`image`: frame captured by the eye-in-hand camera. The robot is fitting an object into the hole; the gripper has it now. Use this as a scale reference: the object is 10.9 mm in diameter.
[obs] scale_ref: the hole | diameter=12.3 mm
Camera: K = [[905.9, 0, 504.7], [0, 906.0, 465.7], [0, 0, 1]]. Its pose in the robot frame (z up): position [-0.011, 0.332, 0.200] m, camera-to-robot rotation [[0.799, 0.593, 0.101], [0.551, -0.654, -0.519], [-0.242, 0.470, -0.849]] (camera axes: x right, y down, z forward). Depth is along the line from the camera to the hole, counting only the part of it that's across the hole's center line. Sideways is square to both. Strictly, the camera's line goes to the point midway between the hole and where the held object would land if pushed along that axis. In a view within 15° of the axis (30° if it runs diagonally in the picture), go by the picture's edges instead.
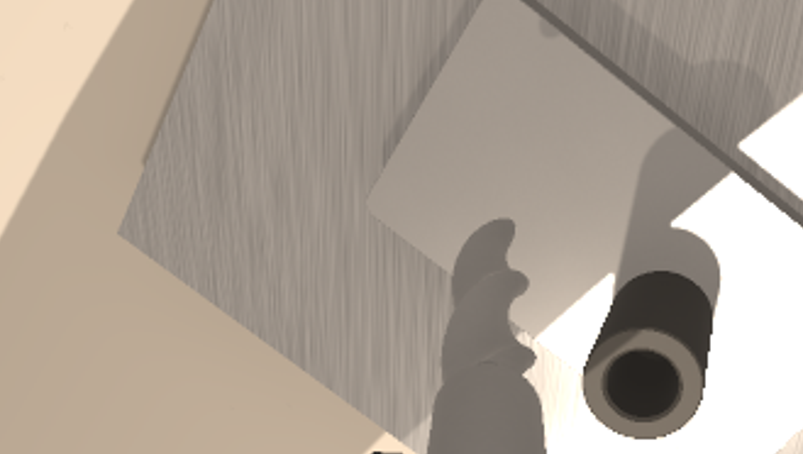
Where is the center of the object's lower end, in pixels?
(491, 246)
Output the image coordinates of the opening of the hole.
(641, 385)
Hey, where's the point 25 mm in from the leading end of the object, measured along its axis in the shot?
(490, 297)
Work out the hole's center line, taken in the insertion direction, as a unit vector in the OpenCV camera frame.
[0.24, -0.47, 0.85]
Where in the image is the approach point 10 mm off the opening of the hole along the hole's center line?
(634, 410)
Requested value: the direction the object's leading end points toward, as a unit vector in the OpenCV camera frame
[-0.01, -0.48, 0.88]
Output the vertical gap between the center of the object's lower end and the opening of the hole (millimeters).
3.4
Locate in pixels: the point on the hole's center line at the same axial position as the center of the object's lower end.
(639, 394)
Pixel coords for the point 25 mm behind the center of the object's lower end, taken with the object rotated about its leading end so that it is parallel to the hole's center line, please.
(443, 296)
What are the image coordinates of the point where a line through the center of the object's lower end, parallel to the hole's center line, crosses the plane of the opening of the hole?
(496, 241)
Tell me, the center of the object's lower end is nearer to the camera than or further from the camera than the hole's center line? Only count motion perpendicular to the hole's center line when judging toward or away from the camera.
nearer
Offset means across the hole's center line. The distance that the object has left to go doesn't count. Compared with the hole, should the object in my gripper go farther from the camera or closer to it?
It should go farther from the camera.
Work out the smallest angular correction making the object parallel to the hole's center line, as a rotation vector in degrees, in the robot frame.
[8, -12, 0]
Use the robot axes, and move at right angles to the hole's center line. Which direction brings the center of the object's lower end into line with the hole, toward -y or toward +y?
-y
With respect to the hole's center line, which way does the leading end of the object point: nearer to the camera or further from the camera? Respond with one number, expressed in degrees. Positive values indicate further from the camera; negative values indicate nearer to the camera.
+6
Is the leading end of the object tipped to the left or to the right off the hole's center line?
left
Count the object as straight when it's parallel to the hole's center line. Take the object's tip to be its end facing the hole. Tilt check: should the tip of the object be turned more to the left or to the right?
right
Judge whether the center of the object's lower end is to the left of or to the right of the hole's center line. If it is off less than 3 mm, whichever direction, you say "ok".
left
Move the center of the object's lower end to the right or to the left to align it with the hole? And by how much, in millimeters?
32.4 mm right
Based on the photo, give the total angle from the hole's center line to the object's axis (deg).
14
